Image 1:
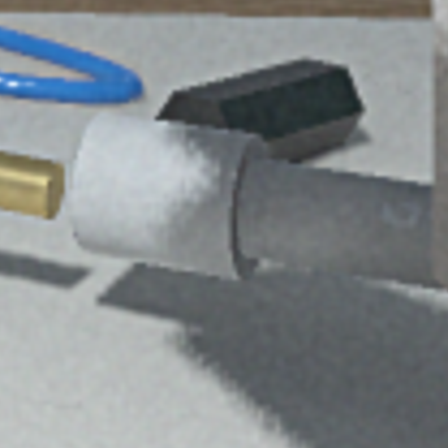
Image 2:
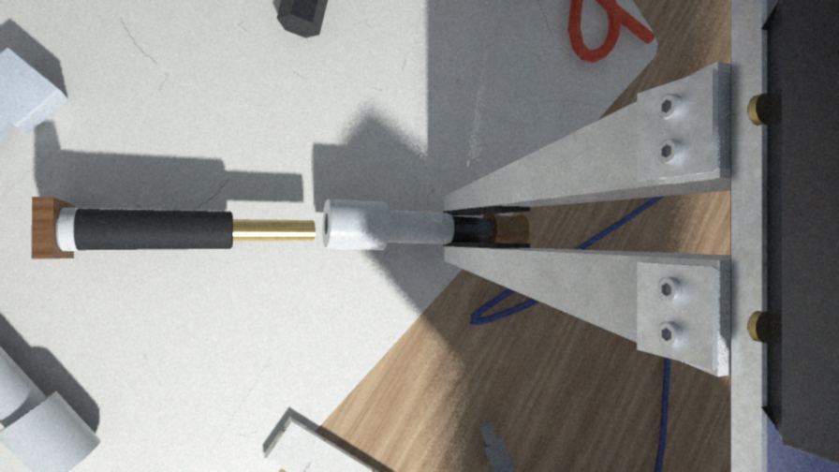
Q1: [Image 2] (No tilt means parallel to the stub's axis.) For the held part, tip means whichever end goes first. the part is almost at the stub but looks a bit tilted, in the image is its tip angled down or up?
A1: its tip is angled up.
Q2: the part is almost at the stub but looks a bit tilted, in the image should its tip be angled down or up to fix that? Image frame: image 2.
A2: its tip should be angled down.
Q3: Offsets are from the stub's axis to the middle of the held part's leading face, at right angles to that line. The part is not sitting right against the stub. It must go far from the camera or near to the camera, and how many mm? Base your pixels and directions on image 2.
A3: Far from the camera, by 1.3 mm.
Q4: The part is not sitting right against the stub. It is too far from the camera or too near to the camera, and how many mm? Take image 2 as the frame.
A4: Too near to the camera, by 1.3 mm.
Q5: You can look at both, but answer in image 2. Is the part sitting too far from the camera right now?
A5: No
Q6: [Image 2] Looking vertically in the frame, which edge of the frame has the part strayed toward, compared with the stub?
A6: The top edge
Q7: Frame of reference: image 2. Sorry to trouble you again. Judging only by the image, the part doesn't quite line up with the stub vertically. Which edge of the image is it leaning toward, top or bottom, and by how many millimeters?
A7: Top, 2.4 mm
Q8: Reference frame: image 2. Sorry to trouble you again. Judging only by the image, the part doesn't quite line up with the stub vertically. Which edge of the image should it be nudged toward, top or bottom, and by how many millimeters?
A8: Bottom, 2.4 mm
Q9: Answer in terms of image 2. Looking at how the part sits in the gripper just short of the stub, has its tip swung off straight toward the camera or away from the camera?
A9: Its tip has swung 2° away from the camera.
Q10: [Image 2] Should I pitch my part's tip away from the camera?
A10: No.
